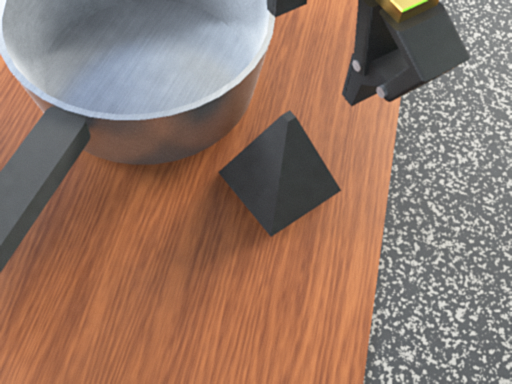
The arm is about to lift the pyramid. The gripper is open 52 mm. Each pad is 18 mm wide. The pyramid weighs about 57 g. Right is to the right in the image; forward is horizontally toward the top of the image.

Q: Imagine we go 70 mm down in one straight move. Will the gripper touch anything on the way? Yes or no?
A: Yes
